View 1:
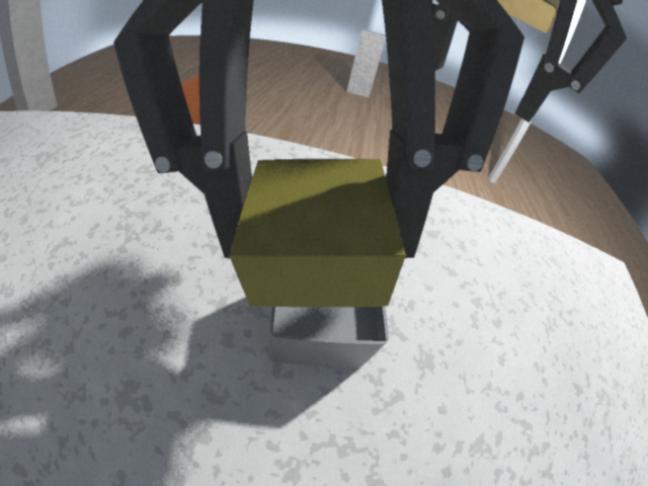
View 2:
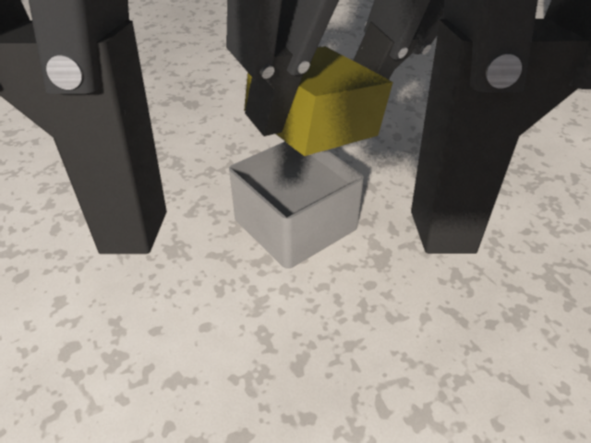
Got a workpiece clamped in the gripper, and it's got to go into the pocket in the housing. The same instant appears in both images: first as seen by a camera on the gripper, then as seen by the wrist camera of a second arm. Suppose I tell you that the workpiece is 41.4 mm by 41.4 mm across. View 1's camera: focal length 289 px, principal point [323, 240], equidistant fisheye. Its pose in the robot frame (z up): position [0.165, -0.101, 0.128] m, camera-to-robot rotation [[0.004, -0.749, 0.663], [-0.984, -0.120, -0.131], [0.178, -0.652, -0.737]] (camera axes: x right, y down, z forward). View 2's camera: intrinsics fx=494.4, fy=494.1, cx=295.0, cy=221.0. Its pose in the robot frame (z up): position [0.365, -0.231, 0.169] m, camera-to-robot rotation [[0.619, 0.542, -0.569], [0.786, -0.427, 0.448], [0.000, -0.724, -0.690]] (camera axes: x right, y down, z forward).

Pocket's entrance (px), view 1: [331, 289]

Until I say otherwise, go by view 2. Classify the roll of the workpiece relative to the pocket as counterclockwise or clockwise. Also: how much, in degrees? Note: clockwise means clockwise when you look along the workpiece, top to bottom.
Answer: 0°
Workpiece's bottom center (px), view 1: [319, 253]
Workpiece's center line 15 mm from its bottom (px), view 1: [318, 221]
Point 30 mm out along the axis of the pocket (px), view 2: [295, 114]
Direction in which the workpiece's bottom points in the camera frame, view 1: [0.01, 0.67, 0.74]
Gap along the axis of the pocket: 22 mm
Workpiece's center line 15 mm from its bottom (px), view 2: [317, 90]

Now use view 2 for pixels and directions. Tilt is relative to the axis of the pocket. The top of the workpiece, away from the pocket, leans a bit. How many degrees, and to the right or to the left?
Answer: 8° to the right
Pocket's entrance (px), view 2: [295, 172]

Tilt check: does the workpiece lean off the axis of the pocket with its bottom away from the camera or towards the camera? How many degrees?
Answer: 6° towards

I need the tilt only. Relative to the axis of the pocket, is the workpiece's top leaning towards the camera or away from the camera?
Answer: Away
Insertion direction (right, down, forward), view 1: [-0.18, 0.65, 0.74]
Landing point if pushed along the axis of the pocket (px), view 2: [309, 165]
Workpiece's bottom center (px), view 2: [311, 123]
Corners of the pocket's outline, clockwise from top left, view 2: [230, 167], [302, 135], [362, 177], [286, 217]

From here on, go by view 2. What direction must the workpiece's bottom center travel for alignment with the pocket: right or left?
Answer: Left

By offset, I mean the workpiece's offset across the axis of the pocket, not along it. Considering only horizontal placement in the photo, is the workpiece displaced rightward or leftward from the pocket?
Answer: It's displaced rightward.
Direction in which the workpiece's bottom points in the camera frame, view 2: [-0.15, 0.79, 0.60]

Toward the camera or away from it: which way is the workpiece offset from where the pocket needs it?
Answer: Away

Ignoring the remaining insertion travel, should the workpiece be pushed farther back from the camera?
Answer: No.
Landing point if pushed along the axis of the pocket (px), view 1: [310, 287]
